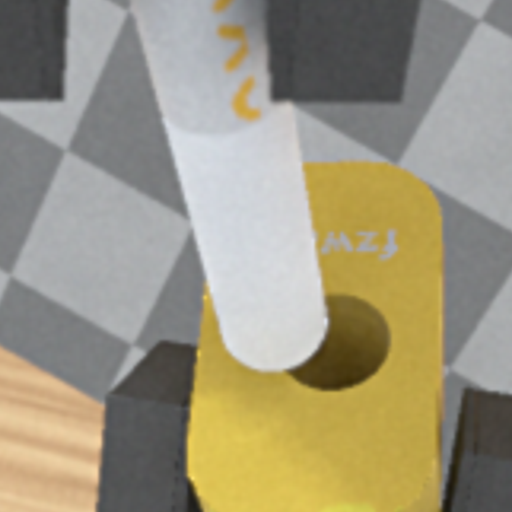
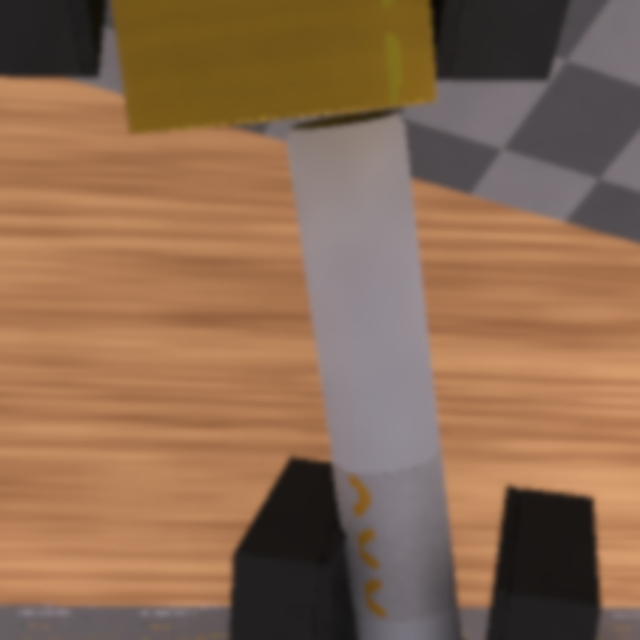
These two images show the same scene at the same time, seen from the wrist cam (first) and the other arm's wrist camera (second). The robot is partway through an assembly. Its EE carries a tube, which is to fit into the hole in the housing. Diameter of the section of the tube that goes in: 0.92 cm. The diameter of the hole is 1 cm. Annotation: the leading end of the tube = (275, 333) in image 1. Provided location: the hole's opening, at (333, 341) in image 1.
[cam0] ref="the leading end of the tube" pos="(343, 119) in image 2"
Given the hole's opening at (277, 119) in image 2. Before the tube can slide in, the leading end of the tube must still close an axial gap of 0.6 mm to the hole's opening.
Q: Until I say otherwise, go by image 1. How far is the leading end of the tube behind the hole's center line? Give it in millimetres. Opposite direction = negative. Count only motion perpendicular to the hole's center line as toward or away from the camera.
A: 1.6
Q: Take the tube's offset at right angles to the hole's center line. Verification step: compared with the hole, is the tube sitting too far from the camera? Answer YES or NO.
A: YES
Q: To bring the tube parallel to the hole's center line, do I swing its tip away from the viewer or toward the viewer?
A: away
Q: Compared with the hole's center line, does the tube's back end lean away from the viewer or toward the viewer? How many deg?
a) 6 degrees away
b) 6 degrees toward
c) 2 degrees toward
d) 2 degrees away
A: a
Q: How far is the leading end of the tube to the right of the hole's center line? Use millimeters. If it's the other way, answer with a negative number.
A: -4.8
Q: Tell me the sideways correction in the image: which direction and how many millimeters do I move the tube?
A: Right, 4.8 mm
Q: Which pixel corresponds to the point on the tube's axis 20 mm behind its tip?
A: (240, 167)
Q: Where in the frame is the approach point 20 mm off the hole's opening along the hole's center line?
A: (312, 196)
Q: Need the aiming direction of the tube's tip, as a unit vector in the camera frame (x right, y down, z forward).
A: [0.18, 0.51, 0.84]
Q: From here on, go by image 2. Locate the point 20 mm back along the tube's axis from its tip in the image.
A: (375, 366)
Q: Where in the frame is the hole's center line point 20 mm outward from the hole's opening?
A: (304, 372)
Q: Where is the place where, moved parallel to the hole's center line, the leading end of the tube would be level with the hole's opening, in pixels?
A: (342, 112)
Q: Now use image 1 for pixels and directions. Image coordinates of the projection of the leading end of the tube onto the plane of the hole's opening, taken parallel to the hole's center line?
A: (276, 336)
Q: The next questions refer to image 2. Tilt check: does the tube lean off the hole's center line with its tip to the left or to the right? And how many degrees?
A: 2 degrees left
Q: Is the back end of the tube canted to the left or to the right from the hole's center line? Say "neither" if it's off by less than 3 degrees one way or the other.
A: neither
